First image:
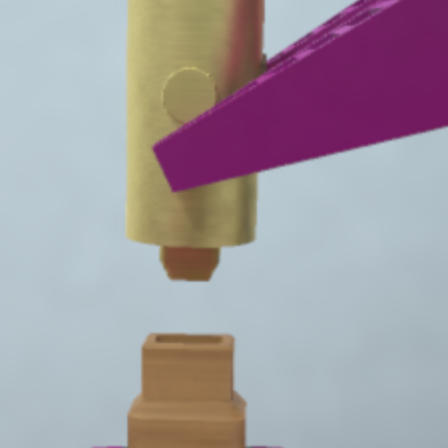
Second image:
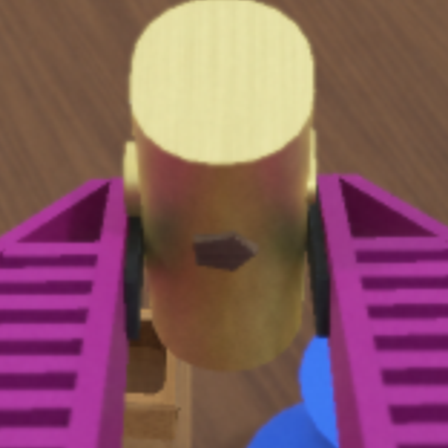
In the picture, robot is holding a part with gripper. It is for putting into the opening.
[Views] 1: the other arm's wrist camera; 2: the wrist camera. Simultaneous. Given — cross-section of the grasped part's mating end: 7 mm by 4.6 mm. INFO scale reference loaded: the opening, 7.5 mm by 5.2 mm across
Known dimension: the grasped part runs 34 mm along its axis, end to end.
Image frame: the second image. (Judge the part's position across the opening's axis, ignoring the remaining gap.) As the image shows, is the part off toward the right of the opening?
Yes
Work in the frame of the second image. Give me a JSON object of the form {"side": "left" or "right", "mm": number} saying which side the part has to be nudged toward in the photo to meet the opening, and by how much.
{"side": "left", "mm": 7.5}
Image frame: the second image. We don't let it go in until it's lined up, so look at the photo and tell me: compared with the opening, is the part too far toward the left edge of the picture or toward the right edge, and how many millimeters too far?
Toward the right edge, 7.5 mm
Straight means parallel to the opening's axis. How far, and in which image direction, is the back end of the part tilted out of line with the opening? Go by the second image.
5° to the left
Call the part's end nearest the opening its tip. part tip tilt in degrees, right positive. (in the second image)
5
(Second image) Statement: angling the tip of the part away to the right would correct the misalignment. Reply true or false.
false
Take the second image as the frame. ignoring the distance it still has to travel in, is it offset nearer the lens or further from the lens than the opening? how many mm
further from the lens, 1.1 mm
